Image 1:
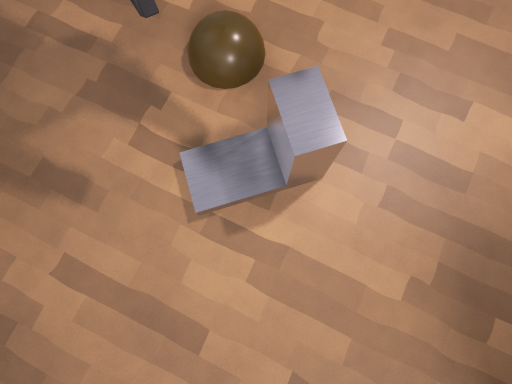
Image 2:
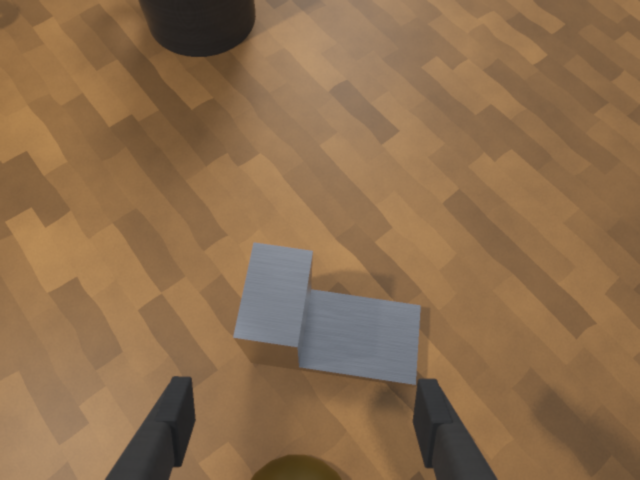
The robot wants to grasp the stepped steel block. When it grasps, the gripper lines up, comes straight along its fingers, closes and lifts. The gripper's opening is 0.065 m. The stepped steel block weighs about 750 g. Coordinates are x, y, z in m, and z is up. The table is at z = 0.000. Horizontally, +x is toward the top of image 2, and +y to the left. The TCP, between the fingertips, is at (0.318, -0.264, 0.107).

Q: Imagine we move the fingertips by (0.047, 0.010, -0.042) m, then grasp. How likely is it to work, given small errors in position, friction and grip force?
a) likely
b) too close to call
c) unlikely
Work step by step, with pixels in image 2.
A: Open fingertips: (202, 287) and (360, 289)
Their height above the table: 0.065 m
Way in: clear.
The fingers overlap it by 0.010 m from their tips.
Width at the pads: 0.027 m
Once gripped, the pads press on it about 10° from head-on.
Weight: about 750 g
Center of mass: (303, 320)
The pads can hold that.
Answer: a

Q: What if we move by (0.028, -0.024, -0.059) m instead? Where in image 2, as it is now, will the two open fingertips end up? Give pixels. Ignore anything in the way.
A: (285, 340) and (434, 342)
